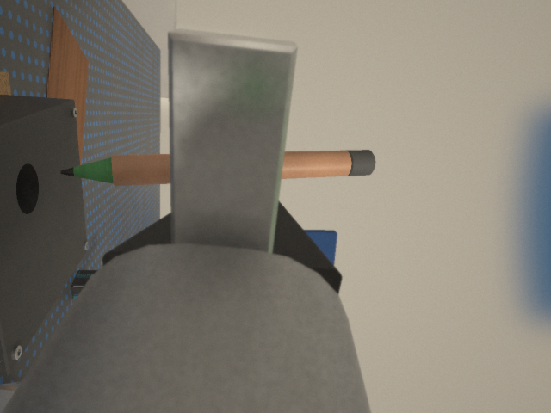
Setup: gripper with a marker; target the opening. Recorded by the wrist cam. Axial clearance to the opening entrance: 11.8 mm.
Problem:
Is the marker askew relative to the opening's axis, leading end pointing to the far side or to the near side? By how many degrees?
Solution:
Near side, 8.8°

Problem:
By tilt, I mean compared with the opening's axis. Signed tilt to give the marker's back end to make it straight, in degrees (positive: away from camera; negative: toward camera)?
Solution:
-8.8°

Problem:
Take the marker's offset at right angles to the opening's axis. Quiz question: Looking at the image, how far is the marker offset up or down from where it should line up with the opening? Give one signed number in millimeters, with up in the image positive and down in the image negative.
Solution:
+6.7 mm

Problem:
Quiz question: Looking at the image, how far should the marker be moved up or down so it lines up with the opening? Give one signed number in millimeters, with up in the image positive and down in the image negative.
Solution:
-6.7 mm

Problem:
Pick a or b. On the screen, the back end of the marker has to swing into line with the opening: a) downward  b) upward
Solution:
a

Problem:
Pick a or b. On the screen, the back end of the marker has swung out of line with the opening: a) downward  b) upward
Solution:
b

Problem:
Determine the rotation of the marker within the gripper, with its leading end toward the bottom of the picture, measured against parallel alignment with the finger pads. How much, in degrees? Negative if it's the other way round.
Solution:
+0.8

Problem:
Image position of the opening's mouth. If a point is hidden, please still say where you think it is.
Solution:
(28, 188)

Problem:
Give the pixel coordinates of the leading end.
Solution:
(60, 172)

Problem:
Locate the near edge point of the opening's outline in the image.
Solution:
(16, 189)

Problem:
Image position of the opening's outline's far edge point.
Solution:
(38, 188)

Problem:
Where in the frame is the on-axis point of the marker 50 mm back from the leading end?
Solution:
(196, 168)

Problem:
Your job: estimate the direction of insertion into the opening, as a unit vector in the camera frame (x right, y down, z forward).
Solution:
[-0.99, -0.03, -0.17]

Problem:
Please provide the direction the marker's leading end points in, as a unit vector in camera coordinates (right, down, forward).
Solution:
[-0.95, 0.06, -0.31]

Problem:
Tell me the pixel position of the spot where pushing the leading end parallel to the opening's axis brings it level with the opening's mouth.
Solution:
(26, 170)

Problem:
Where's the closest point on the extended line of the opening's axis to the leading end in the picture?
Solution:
(62, 190)
